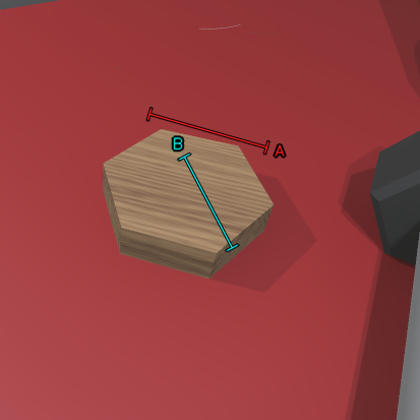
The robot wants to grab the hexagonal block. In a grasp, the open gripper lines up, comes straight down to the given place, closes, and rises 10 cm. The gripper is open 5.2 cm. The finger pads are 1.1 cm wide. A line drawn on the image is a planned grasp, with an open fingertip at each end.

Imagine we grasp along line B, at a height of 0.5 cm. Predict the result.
A finger hits the hexagonal block on the way in.
